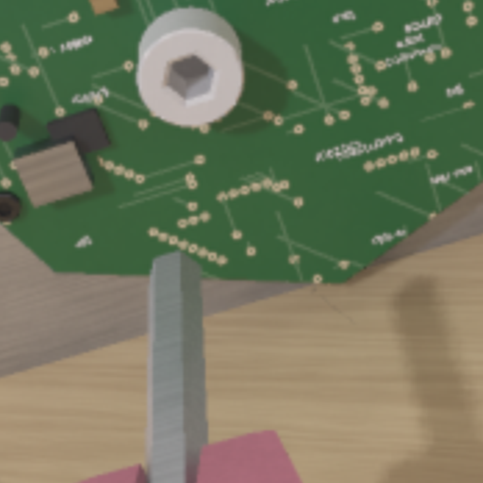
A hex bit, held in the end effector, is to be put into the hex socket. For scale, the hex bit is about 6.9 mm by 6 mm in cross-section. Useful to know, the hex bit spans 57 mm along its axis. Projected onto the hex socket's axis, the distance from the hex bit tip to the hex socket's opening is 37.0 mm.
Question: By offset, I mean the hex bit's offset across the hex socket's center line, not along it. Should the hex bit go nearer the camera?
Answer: Yes
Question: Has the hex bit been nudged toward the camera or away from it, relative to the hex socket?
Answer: Away from it
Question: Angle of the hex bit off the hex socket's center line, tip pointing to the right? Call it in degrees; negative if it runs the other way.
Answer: 0
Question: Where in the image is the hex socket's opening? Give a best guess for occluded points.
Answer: (190, 79)
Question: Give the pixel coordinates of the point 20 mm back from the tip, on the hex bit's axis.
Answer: (175, 364)
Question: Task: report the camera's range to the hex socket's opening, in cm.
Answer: 19.9 cm
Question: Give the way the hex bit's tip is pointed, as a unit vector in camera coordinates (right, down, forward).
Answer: [-0.05, -0.46, 0.89]
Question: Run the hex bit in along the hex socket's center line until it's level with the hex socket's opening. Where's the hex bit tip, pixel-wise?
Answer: (173, 142)
